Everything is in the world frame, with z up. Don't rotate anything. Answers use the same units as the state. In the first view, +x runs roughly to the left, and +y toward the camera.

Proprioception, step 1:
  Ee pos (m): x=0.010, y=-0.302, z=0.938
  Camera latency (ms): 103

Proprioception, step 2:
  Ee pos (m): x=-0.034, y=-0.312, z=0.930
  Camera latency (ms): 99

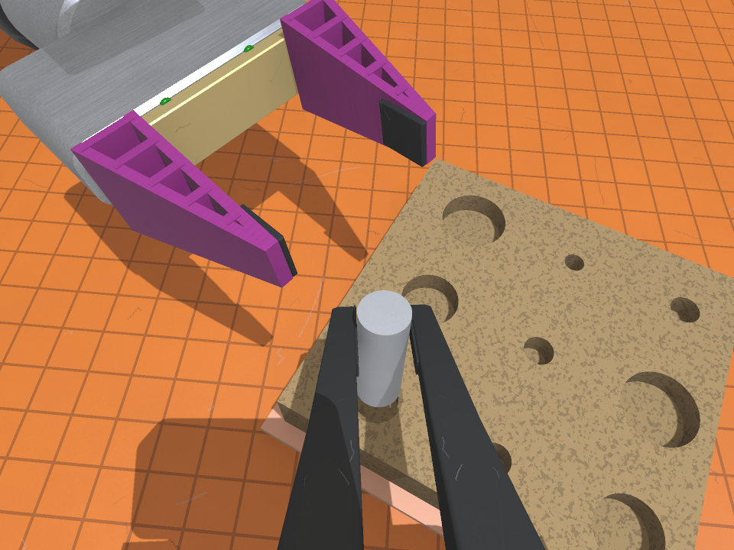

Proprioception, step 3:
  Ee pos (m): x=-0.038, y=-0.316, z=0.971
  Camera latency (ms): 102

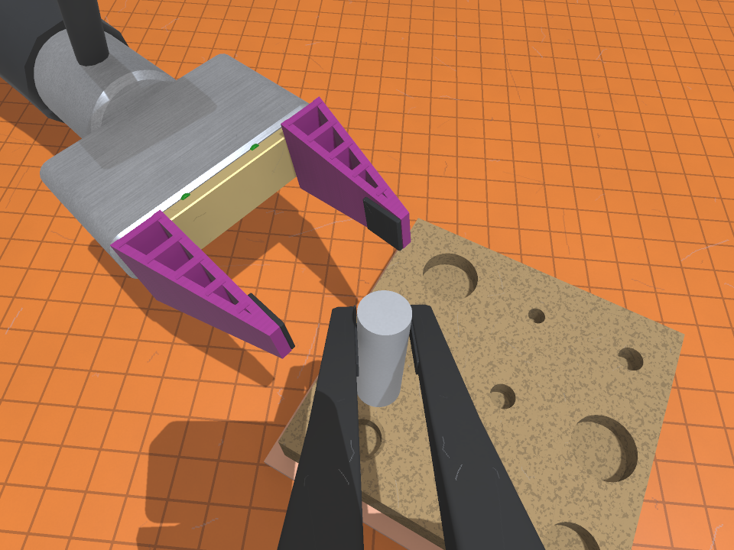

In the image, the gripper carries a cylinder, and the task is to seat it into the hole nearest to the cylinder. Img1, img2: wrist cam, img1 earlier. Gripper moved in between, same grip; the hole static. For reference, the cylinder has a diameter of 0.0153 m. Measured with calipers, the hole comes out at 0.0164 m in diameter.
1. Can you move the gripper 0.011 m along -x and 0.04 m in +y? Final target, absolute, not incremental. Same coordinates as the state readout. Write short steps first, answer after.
Now at x=-0.038, y=-0.316, z=0.971
Move by x=-0.011, y=0.040, z=0.000
x: -0.038 - 0.011 = -0.049
y: -0.316 + 0.040 = -0.276
z: 0.971 + 0.000 = 0.971
So: x=-0.049, y=-0.276, z=0.971
